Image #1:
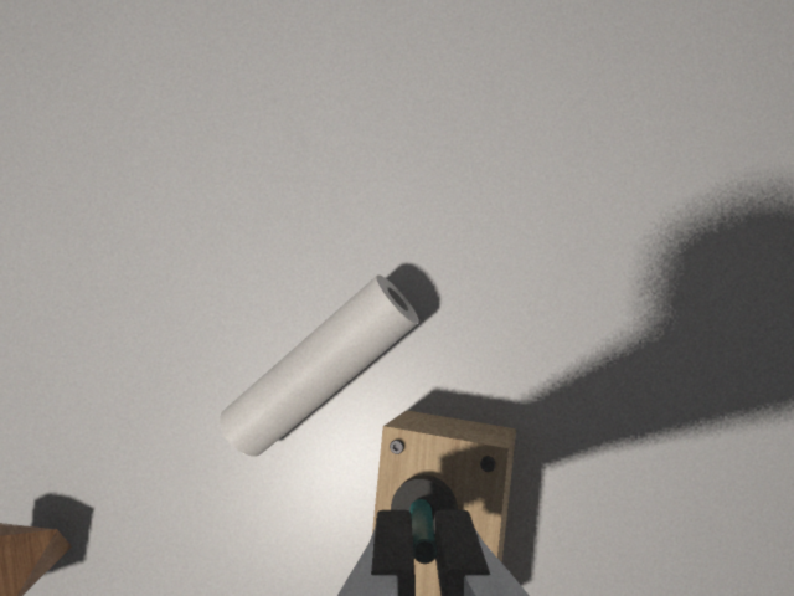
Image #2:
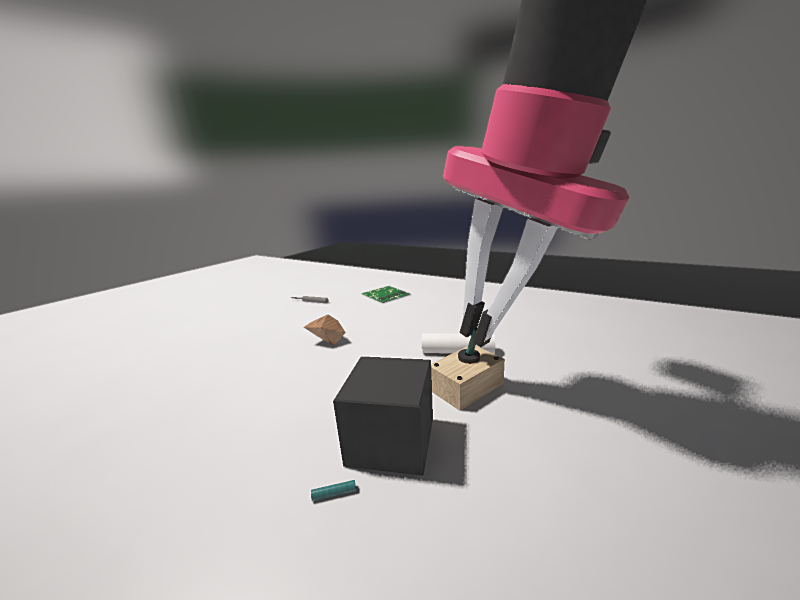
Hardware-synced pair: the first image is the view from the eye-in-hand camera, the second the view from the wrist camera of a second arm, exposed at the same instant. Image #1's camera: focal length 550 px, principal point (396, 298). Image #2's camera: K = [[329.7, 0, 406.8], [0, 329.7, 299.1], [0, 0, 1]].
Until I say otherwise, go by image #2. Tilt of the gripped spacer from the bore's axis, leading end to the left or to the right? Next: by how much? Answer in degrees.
left, 13 degrees
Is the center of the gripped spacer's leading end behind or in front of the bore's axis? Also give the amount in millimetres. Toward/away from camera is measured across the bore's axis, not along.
behind, 1 mm
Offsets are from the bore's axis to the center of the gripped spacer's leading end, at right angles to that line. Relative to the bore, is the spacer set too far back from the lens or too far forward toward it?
Too far back from the lens, 1 mm.
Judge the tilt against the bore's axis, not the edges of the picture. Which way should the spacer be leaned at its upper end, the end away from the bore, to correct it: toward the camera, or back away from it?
Back away from it
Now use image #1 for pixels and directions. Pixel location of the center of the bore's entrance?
(422, 512)
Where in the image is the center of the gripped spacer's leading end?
(420, 509)
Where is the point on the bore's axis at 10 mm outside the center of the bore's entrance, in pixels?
(413, 525)
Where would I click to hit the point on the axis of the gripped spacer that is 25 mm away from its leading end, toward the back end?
(424, 547)
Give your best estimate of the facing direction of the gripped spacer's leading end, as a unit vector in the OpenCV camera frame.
[0.00, 0.00, 1.00]
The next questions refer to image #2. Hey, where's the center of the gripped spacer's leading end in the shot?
(469, 352)
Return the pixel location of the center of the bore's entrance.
(469, 353)
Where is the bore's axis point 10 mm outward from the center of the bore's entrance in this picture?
(469, 344)
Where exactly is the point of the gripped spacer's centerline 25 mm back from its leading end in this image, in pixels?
(476, 331)
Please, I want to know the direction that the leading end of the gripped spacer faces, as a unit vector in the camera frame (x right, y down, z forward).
[-0.14, 0.84, 0.53]
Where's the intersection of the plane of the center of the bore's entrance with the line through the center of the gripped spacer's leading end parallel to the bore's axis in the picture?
(469, 353)
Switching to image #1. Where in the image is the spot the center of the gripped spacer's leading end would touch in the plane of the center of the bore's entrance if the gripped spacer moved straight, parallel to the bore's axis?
(421, 508)
